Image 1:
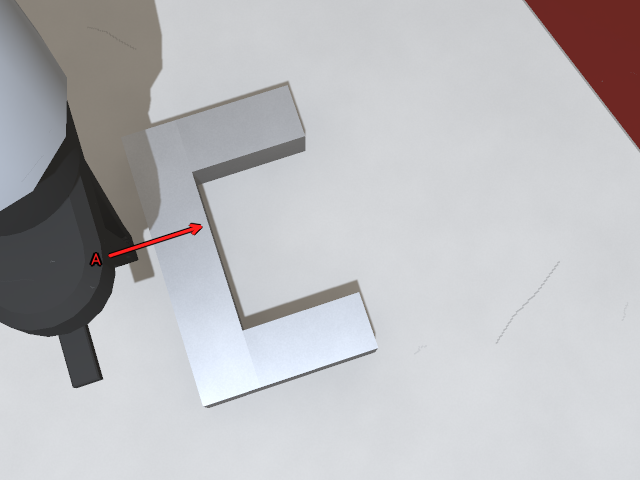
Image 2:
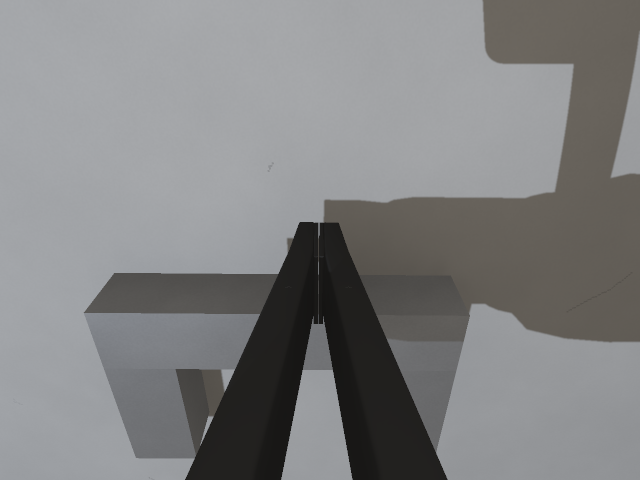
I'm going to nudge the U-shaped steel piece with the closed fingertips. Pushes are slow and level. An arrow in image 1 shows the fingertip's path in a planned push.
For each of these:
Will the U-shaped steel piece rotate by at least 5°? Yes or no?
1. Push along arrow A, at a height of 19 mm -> Yes
